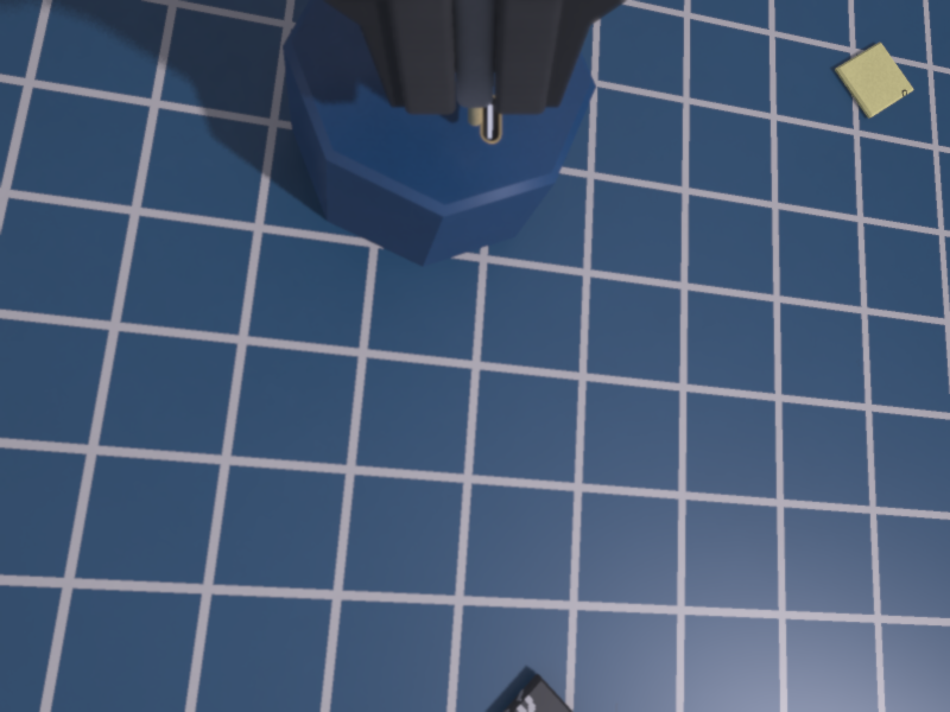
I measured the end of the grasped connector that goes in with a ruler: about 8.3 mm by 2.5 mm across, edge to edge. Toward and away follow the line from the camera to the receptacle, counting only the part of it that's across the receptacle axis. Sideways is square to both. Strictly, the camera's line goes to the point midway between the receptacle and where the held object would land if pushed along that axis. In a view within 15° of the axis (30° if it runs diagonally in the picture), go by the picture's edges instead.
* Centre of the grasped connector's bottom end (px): (475, 106)
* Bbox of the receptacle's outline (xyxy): [482, 96, 499, 141]
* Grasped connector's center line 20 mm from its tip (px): (475, 25)
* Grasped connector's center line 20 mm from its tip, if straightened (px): (501, 34)
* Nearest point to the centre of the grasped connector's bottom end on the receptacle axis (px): (495, 108)
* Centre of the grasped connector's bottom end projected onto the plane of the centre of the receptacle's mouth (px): (471, 116)
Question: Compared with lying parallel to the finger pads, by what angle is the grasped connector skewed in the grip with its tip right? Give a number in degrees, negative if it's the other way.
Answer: 0
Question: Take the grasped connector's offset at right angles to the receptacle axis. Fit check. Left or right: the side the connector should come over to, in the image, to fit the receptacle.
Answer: Right
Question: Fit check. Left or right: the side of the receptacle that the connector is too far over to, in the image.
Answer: Left
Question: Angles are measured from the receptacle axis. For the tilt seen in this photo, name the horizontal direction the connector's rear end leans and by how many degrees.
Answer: Left, 12°
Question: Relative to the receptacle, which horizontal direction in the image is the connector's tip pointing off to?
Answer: Right
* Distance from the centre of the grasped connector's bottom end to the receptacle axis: 3.7 mm
